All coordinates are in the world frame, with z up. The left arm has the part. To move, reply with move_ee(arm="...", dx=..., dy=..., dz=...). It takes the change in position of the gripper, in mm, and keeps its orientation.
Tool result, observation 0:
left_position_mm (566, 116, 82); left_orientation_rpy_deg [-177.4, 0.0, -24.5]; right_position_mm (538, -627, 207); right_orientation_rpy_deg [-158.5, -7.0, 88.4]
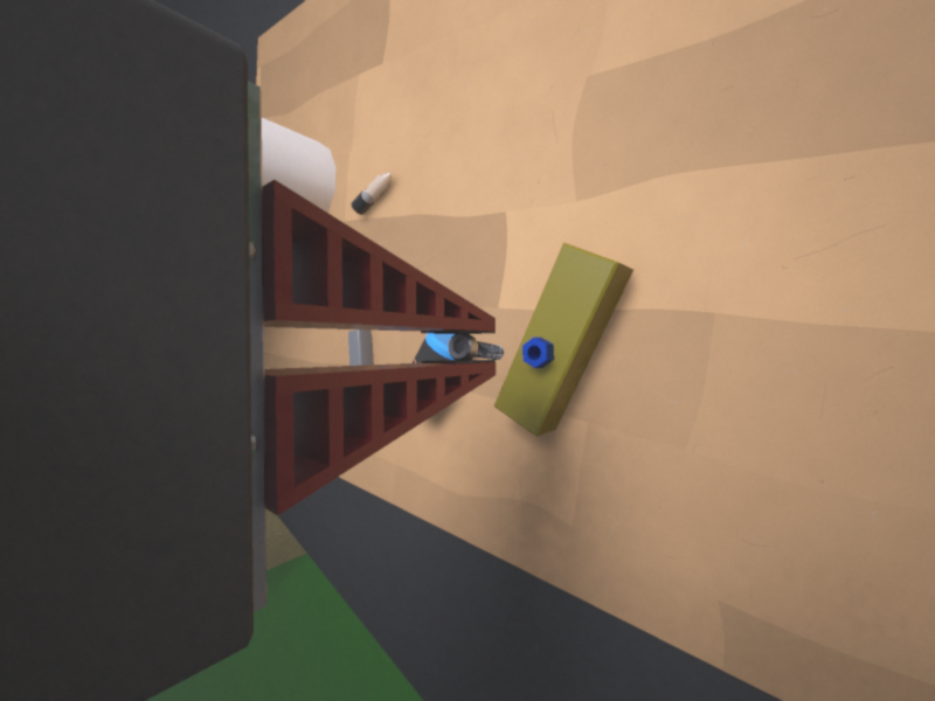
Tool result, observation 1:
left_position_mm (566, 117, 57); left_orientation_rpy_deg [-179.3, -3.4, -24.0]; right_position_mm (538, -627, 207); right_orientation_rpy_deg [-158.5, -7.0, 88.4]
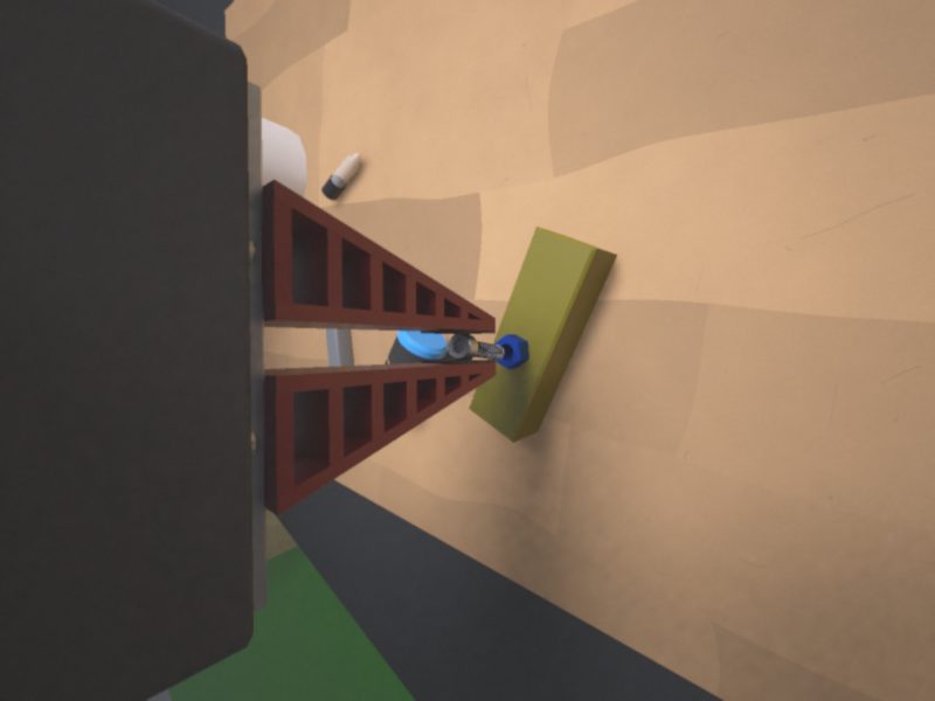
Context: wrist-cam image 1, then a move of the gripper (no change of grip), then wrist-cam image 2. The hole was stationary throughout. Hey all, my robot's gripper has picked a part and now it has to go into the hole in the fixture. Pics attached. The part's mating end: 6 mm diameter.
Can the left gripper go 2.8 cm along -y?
move_ee(arm="left", dx=0, dy=-28, dz=0)
